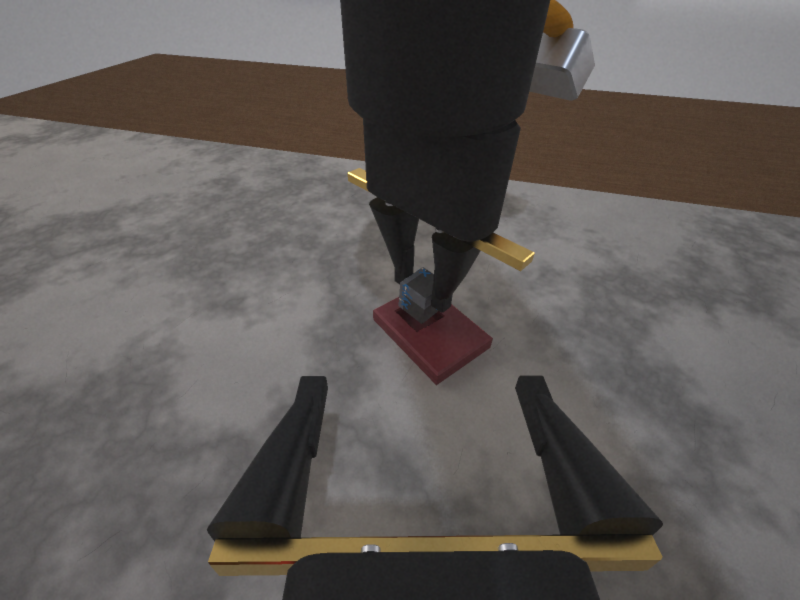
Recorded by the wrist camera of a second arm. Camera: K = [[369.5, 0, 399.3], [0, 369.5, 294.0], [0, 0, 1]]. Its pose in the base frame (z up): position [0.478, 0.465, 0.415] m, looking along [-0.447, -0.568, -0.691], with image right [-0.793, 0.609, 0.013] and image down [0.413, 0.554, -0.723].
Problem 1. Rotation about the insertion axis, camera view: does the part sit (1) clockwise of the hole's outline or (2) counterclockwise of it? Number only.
2
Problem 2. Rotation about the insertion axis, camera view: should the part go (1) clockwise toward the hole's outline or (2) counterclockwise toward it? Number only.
1
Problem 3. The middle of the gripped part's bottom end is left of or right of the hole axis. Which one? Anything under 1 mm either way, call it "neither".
neither
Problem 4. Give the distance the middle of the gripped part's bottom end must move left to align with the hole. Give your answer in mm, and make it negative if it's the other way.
0.5
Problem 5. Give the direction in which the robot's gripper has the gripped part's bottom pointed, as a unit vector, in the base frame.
[0.00, -0.07, -1.00]
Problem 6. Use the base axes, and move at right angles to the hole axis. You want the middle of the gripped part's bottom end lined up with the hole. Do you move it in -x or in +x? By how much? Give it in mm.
+x, 1.9 mm
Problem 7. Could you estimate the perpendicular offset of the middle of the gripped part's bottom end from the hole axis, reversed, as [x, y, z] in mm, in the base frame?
[1.9, 1.3, 0.0]
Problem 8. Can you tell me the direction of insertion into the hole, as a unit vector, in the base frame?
[0.00, 0.00, -1.00]
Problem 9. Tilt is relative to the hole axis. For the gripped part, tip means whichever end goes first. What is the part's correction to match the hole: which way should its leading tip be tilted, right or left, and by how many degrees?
Right, 3 degrees
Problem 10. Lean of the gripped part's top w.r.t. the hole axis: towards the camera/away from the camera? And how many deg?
Towards, 3°
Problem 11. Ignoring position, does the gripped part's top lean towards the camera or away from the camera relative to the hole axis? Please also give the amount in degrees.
Towards, 3°
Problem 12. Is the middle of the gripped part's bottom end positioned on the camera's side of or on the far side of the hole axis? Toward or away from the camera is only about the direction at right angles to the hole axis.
Far side
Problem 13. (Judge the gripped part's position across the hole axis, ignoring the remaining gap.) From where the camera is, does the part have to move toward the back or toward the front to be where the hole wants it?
front
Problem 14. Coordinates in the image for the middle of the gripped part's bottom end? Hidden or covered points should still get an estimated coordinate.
(420, 307)
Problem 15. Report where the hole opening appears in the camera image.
(419, 313)
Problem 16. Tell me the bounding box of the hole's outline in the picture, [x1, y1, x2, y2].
[396, 297, 443, 331]
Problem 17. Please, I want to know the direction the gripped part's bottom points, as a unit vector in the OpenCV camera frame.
[-0.05, 0.68, 0.73]
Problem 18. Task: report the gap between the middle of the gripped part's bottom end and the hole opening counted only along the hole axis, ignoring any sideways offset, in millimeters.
3.4 mm
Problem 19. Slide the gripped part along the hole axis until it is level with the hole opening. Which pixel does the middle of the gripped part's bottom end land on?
(420, 311)
